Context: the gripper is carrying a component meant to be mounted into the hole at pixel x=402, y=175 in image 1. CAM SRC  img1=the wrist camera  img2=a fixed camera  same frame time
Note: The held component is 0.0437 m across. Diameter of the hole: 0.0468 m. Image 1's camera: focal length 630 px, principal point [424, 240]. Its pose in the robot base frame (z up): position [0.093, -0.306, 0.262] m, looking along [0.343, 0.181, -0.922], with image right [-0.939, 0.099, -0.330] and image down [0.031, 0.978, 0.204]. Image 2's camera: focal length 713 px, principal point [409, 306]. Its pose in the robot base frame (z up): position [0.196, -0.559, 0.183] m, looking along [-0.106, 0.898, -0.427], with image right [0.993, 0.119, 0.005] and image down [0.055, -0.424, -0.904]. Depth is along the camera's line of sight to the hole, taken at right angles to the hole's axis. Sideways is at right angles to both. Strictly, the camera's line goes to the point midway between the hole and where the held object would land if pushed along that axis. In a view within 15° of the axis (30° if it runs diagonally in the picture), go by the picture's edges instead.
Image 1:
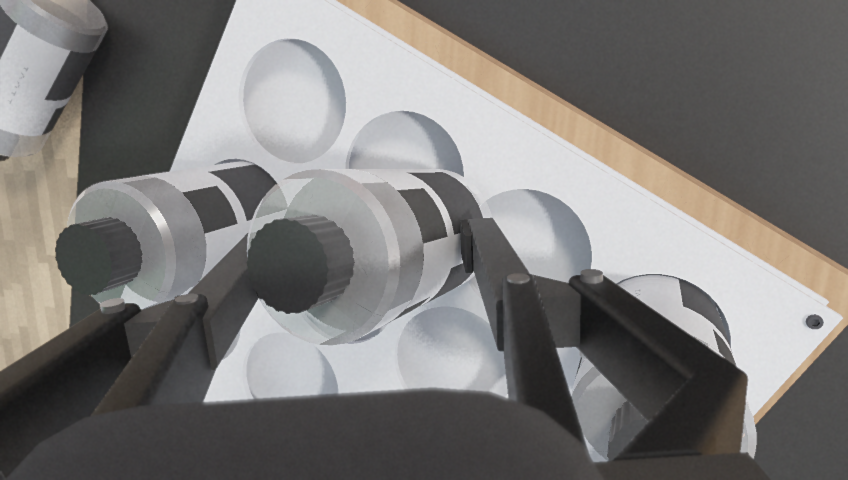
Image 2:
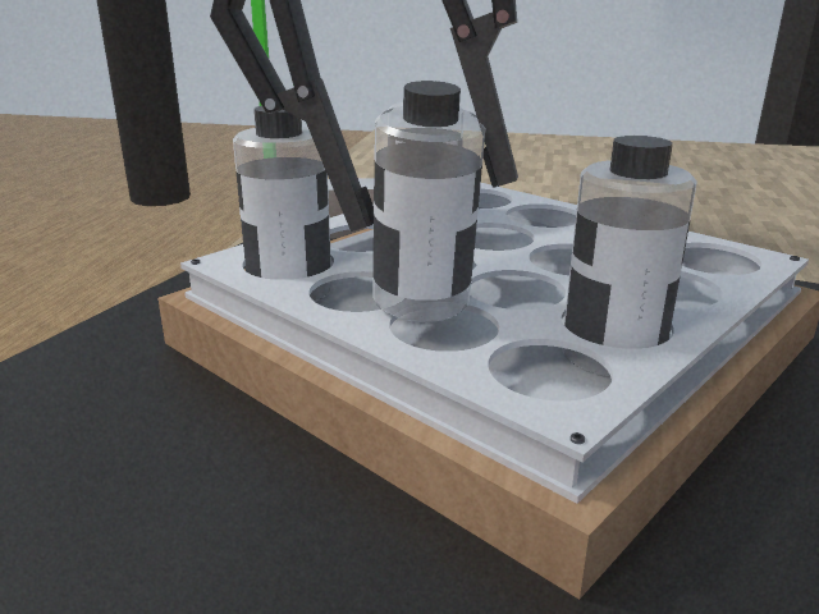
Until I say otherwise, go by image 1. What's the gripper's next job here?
Tilt the component's rear end 6° down in the image, pivoting on its leading end. Move the component 23.0 mm up in the image and 4.7 mm away from the camera. Then push it straight in.
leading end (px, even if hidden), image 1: [437, 229]
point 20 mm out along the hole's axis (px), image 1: [381, 182]
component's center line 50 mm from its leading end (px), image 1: [374, 244]
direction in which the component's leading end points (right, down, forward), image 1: [0.38, -0.10, 0.92]
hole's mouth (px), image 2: [444, 324]
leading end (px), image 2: [420, 298]
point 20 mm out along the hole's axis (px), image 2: [445, 281]
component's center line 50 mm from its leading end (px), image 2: [426, 195]
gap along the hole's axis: 2.4 mm
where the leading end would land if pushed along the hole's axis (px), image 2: [420, 303]
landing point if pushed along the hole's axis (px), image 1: [439, 228]
